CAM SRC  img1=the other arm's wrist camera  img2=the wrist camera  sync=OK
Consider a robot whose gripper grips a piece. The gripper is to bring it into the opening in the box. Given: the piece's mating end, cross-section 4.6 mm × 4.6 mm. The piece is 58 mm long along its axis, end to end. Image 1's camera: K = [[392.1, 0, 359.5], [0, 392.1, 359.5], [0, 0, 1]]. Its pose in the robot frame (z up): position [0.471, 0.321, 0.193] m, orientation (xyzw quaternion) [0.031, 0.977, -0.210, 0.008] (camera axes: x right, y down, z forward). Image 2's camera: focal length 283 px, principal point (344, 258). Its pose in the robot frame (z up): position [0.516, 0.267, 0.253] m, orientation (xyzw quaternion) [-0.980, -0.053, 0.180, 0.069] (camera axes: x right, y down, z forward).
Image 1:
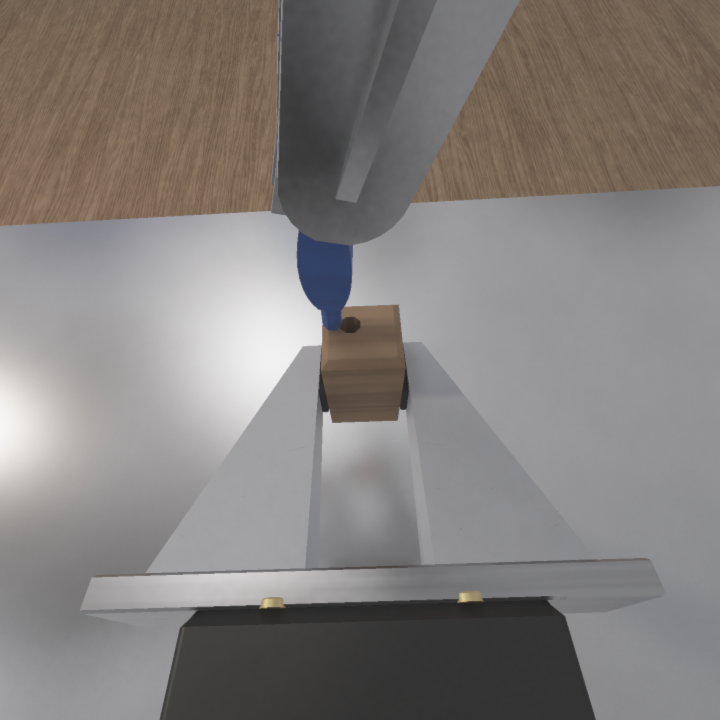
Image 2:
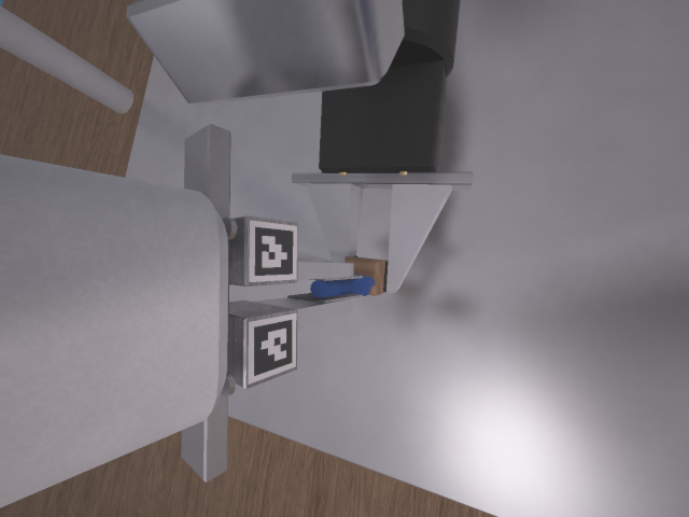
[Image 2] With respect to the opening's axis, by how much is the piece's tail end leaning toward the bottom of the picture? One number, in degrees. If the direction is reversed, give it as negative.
-1.3
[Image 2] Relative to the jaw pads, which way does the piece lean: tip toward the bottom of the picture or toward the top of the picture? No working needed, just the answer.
down
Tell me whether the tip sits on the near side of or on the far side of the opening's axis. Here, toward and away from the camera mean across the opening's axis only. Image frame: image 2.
near side
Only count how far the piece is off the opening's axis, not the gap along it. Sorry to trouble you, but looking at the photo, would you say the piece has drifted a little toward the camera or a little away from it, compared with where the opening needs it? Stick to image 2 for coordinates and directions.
toward
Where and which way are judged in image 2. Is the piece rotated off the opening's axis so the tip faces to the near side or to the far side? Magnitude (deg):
near side, 1.4 degrees
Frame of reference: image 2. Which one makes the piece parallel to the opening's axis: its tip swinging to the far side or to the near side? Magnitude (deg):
far side, 1.4 degrees
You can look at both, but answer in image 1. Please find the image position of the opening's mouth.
(350, 324)
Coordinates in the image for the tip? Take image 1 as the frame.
(332, 323)
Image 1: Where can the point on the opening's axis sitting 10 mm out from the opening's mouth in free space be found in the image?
(348, 297)
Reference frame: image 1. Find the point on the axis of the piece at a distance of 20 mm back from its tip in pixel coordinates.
(327, 264)
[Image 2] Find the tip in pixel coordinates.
(371, 282)
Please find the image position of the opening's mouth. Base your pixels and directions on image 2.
(363, 280)
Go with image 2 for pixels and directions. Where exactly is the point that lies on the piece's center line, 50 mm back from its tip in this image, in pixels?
(328, 287)
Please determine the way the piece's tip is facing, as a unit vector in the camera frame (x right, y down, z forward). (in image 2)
[0.40, 0.04, 0.92]
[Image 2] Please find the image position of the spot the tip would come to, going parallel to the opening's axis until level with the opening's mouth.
(371, 282)
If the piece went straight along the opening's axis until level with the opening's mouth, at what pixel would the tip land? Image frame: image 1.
(332, 324)
